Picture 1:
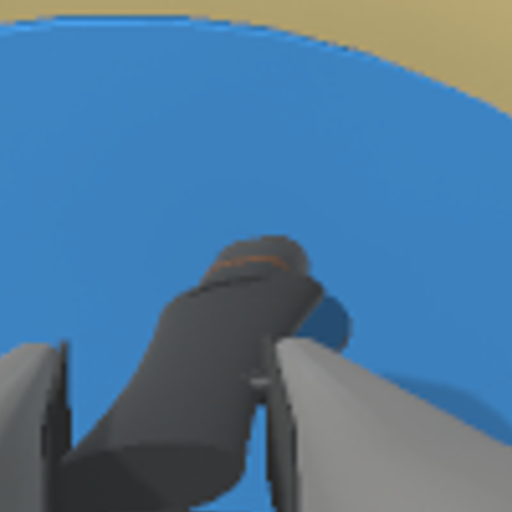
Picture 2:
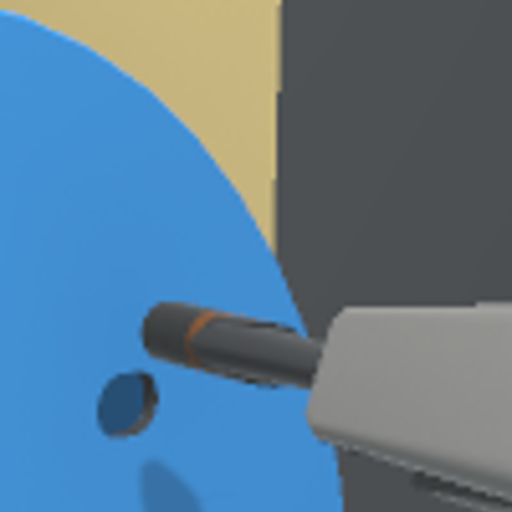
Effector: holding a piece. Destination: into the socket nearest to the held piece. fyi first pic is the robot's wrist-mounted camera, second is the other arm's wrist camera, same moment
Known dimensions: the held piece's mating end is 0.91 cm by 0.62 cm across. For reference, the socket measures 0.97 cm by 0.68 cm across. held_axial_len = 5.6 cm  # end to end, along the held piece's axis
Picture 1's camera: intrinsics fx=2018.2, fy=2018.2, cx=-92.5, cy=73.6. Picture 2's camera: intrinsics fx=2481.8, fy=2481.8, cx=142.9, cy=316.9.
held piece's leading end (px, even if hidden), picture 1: [262, 268]
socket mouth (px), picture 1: [302, 333]
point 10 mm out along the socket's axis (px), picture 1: [312, 355]
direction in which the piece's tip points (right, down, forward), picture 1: [0.31, -0.17, 0.93]
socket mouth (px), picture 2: [128, 404]
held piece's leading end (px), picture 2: [175, 332]
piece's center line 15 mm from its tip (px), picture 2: [267, 354]
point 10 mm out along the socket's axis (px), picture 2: [202, 419]
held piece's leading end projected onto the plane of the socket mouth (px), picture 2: [125, 323]
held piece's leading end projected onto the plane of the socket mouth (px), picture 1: [257, 257]

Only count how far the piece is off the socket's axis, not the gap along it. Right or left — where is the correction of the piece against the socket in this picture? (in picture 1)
Right

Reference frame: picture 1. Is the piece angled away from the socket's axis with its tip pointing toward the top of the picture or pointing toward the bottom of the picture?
up

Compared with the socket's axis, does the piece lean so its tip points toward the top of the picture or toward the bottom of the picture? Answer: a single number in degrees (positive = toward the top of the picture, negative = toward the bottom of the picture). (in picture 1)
6

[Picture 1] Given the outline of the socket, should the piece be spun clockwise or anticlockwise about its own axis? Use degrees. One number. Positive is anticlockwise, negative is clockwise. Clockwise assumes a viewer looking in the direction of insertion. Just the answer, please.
12

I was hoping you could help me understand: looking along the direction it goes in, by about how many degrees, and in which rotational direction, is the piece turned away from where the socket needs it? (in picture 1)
12° clockwise

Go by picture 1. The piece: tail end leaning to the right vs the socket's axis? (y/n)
no

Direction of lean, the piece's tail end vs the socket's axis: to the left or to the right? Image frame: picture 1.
left

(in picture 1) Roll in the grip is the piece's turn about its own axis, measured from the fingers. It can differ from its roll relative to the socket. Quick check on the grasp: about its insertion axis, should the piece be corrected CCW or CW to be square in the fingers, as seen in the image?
CW

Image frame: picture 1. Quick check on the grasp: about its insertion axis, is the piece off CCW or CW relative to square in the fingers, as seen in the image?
CCW

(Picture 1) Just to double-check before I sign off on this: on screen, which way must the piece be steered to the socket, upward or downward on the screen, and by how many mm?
Downward, 7 mm

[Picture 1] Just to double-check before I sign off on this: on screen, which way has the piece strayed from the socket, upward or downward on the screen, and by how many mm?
Upward, 7 mm

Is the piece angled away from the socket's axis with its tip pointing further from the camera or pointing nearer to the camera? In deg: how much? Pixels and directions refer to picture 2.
14 degrees further
